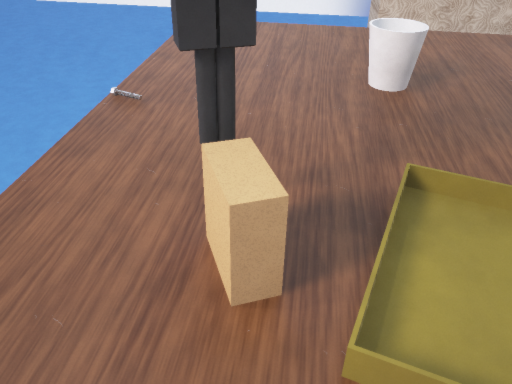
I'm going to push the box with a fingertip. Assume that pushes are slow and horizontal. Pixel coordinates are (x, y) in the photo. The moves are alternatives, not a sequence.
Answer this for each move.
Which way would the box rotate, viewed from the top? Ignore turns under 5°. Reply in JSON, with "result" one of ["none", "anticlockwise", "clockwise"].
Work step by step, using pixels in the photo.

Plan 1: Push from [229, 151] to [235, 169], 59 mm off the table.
Center of mass: [241, 218]
Looking along the push, its line passes 1 mm left of the center of mass.
That leaves almost no lever to turn it.
Answer: {"result": "none"}

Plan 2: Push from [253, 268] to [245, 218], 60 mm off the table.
Center of mass: [241, 218]
The line of the push goes through the center of mass.
That leaves almost no lever to turn it.
Answer: {"result": "none"}
